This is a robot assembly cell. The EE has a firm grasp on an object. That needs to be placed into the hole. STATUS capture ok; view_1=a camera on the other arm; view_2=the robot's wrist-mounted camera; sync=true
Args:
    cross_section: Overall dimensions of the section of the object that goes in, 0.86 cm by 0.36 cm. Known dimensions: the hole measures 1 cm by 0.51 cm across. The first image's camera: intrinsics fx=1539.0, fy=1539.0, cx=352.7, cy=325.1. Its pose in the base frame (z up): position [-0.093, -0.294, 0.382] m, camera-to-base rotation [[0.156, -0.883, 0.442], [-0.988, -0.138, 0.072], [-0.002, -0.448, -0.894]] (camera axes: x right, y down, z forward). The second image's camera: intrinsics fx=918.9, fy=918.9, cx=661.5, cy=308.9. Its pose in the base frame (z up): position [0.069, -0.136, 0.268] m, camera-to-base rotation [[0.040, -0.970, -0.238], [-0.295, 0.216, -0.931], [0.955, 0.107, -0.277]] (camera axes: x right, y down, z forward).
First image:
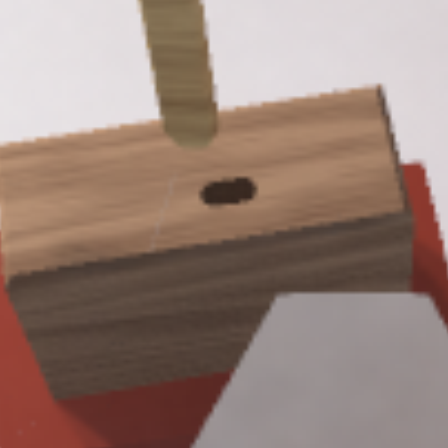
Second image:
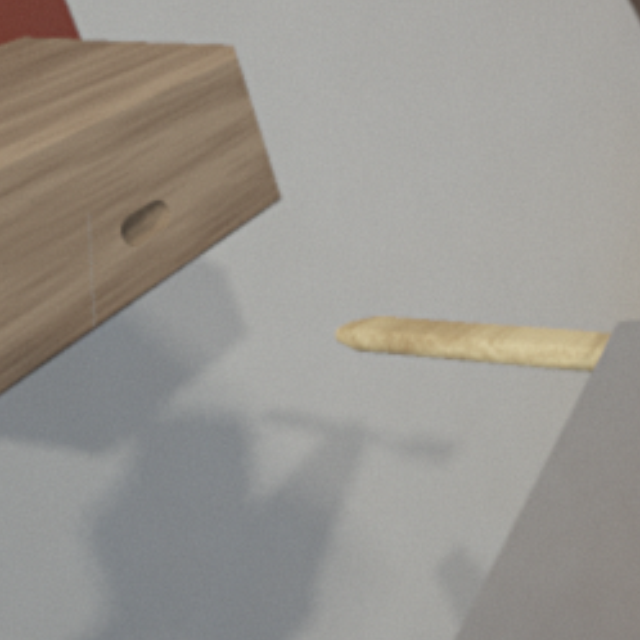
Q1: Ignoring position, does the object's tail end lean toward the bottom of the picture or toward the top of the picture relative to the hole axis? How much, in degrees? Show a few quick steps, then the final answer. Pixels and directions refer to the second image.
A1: Leading end at [346, 331]
30 mm back along its center line: [527, 346]
If it were straight, that would be at [529, 355]
The difference has a component of 9.4 px toward the top of the picture
At about 7.13 px/mm, that's 9.4 / 7.13 = 1.3 mm
Its tail end leans asin(1.3 / 30) = 2° that way, so its leading end points toward the bottom of the picture
Answer: up, 2 degrees
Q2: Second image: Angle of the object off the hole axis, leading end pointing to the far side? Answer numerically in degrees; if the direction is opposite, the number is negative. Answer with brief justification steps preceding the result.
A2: If it were straight, the object would be seen about 55° from end-on
It's seen about 54° from end-on
Its tail end leans 55 - 54 = 1° to the near side, so its leading end points to the far side
Answer: 1
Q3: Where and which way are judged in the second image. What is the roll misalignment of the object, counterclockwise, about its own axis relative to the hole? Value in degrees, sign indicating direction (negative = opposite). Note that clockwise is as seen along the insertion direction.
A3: -14
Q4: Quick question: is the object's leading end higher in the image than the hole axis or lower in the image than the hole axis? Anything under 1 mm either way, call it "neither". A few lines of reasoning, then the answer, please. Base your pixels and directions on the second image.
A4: Leading end at [346, 331], hole at [146, 222]
Gap along the axis ≈ 35.9 mm
Pushed straight in, it lands at [153, 305]
Its miss has a component of 81.5 px toward the bottom of the picture
Scale that way ≈ 6.29 px/mm
Offset = 81.5 / 6.29 = 13.0 mm
Answer: lower
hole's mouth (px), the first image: [228, 192]
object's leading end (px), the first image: [193, 142]
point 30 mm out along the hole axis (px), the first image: [214, 93]
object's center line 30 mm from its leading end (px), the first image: [171, 9]
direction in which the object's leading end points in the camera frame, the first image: [0.01, 0.49, 0.87]
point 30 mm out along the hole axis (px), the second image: [308, 239]
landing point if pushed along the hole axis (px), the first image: [213, 257]
